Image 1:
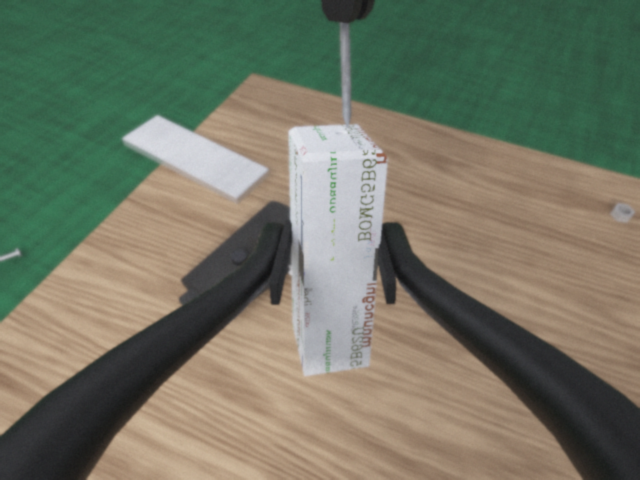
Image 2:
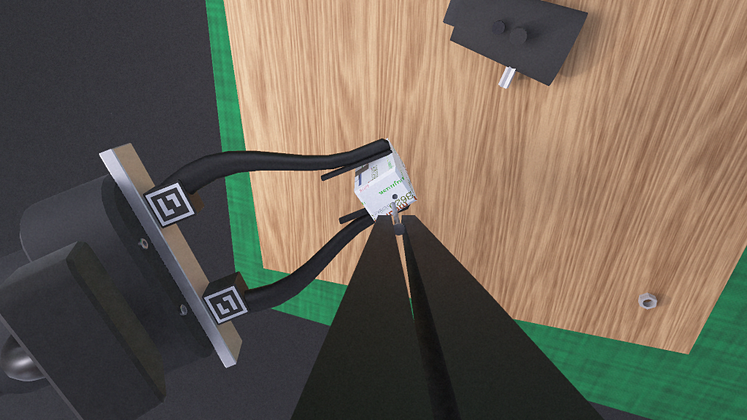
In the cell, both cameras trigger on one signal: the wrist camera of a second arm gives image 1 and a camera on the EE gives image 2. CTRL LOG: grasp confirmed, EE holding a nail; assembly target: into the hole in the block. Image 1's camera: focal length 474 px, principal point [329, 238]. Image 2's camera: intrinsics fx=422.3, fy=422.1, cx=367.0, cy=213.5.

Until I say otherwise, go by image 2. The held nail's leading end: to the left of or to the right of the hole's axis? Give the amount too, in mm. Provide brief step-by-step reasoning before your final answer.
Tip at [392, 202], hole at [395, 196]
Gap along the axis ≈ 1.5 mm
Pushed straight in, it lands at [392, 200]
Its miss has a component of 3.2 px left
Scale that way ≈ 2.41 px/mm
Offset = 3.2 / 2.41 = 1.3 mm
So: 1.3 mm left
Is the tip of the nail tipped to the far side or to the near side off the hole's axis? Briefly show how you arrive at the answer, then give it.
If it were straight, the nail would be seen about 20° from end-on
It's seen about 16° from end-on
Its back end leans 20 - 16 = 4° to the near side, so its tip points to the far side
So: Far side
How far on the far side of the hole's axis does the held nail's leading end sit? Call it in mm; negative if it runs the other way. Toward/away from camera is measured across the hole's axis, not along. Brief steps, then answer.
Image 2: tip at [392, 202], hole at [395, 196]
Image 1: tip at [347, 128], hole at [341, 132]
Let g be the gap along the axis, d the offset away from image 2's camera, and s the offset to the right in image 2
s ≈ -1.3 mm
In image 2 it looks 1.9 mm out along the axis: 0.33 g + 0.94 d + 0.01 s = 1.9
In image 1 it looks 1.0 mm out along the axis: 0.95 g - 0.03 d + 0.3 s = 1.0
Solving: g = 1.5 mm, d = 1.5 mm
So: +1.5
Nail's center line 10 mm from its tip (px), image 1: [346, 81]
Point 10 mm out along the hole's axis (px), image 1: [342, 87]
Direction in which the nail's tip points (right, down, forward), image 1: [0.05, 0.87, 0.49]
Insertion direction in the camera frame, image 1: [-0.02, 0.87, 0.50]
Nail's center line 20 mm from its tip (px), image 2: [396, 216]
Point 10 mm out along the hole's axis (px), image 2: [397, 205]
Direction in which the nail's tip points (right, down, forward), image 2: [0.00, -0.30, 0.95]
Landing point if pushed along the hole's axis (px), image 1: [347, 135]
